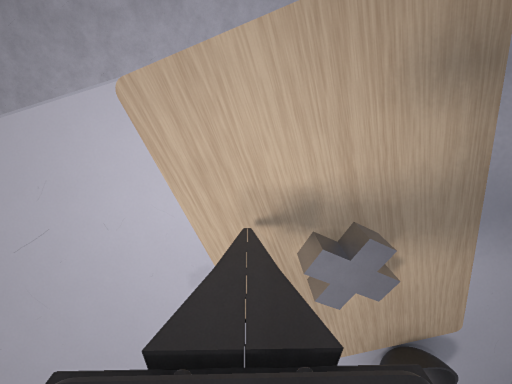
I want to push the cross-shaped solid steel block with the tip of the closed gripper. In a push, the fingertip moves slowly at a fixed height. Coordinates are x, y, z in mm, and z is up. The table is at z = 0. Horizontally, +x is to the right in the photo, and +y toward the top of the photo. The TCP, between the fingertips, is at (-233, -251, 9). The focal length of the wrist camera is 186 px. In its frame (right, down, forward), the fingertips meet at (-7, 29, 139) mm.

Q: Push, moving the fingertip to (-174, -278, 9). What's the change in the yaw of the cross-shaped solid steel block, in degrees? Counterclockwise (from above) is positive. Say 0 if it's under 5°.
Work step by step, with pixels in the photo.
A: The push goes from (247, 230) to (320, 257).
In the photo, it goes mostly right.
The center of mass is at (346, 266).
The push's line passes through the center of mass.
Pushing right, through the center of mass, slides it with almost no turn.
Answer: 0

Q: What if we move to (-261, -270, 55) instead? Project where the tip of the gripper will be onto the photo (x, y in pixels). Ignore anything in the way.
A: (197, 307)
